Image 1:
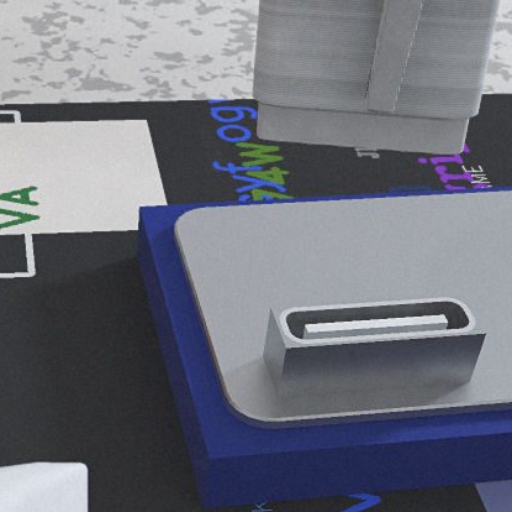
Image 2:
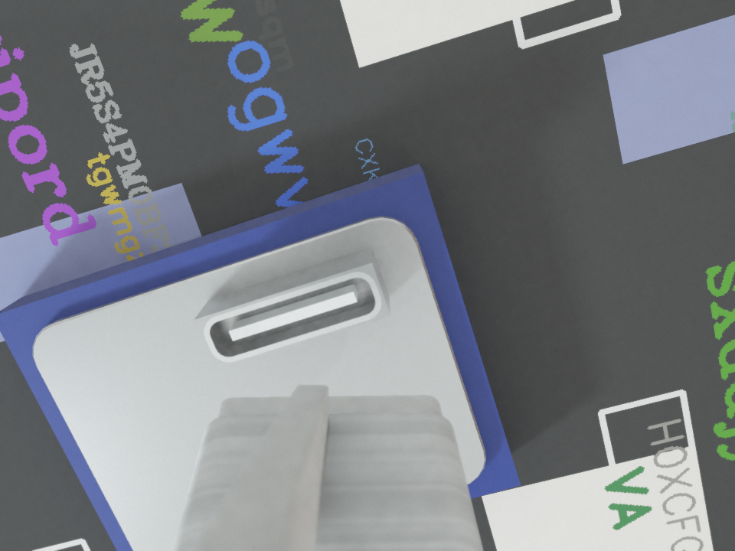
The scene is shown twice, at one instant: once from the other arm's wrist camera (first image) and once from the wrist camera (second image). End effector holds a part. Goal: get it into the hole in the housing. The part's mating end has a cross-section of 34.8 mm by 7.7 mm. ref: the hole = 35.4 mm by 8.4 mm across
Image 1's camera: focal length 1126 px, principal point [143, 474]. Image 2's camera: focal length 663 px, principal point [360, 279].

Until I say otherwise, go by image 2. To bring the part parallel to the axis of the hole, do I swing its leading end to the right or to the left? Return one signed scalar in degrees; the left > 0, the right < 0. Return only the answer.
-5
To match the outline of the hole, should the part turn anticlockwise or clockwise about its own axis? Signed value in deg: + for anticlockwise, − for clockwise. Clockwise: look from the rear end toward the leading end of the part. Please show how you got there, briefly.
Across its leading end, its midline runs from [220, 416] to [439, 413]
Matched to the hole, that would run from [229, 444] to [435, 384]
So it's rolled about 19° clockwise
=> 19
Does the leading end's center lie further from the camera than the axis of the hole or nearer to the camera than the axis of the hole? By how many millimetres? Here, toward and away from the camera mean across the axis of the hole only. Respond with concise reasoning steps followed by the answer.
Image 2: leading end at [330, 415], hole at [291, 318]
Image 1: leading end at [358, 140], hole at [377, 320]
Let g be the gap along the axis, d the offset away from image 2's camera, and s the offset to the right in image 2
s ≈ 10.6 mm
In image 2 it looks 12.7 mm out along the axis: 0.37 g + 0.92 d - 0.1 s = 12.7
In image 1 it looks 28.8 mm out along the axis: 0.8 g + 0.6 d + 0.06 s = 28.8
Solving: g = 34.3 mm, d = 1.1 mm
=> 1.1 mm further
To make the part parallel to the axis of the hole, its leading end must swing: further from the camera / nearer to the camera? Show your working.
Leading end at [330, 415]
20 mm back along its center line: [329, 511]
If it were straight, that would be at [320, 490]
The difference has a component of 20.0 px further from the camera
At about 6.54 px/mm, that's 20.0 / 6.54 = 3.1 mm
Its rear end leans asin(3.1 / 20) = 9° that way, so its leading end points nearer to the camera
=> further
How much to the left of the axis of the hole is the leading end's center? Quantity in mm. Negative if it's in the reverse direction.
-10.6
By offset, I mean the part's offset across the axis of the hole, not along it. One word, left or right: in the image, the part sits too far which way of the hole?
right
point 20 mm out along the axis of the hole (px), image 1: [399, 231]
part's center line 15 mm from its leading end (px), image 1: [370, 49]
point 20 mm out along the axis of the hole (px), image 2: [278, 357]
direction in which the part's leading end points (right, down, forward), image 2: [-0.03, -0.45, 0.89]
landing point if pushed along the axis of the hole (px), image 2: [340, 333]
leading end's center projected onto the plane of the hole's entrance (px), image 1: [325, 302]
